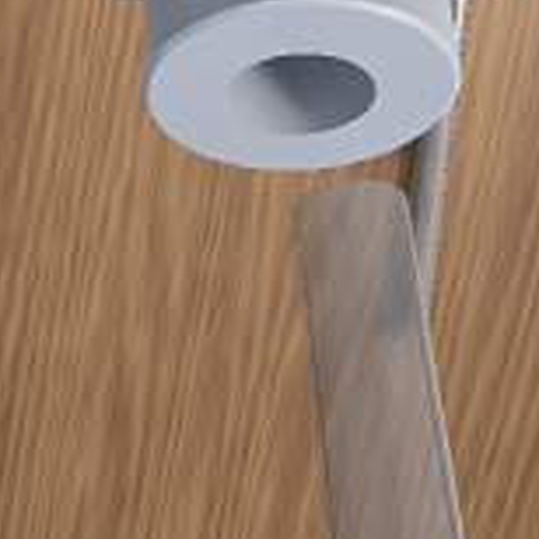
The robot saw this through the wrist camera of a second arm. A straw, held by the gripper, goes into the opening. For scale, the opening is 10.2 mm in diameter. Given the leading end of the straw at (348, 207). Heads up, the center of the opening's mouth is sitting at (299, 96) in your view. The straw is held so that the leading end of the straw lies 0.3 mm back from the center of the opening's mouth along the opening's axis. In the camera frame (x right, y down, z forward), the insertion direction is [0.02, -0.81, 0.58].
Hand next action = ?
Swing the straw's back end 2° left, pivoting on its leading end. Shift the straw 3 mm left and 16 mm toward the camera. Then slide it straight in.
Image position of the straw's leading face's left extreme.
(290, 212)
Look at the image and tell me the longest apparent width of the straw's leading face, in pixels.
116 px
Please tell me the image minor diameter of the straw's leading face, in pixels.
52 px
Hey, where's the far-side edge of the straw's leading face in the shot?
(349, 232)
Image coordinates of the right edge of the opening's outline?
(376, 90)
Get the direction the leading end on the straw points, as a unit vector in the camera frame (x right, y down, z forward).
[-0.02, -0.81, 0.58]
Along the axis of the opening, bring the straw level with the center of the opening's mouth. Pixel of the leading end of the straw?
(348, 203)
